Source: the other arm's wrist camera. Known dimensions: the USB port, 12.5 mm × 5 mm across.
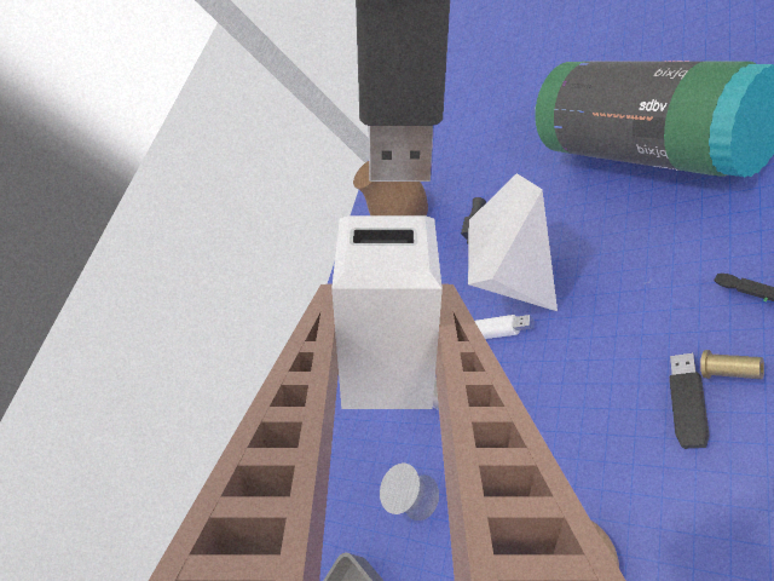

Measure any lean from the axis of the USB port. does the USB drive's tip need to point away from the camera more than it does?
yes
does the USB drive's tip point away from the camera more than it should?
no
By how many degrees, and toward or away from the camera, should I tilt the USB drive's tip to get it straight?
2 degrees, away from the camera.
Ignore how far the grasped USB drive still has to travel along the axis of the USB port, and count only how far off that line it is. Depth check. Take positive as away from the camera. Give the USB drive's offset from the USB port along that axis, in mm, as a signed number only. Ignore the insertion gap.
+3.4
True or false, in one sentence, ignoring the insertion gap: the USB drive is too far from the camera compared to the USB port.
True, it is too far from the camera.
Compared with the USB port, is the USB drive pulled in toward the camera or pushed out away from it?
Pushed out
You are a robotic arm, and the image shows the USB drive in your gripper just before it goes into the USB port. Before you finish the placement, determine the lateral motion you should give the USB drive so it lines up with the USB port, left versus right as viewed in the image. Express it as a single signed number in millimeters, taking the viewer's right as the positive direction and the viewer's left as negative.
-3.3 mm
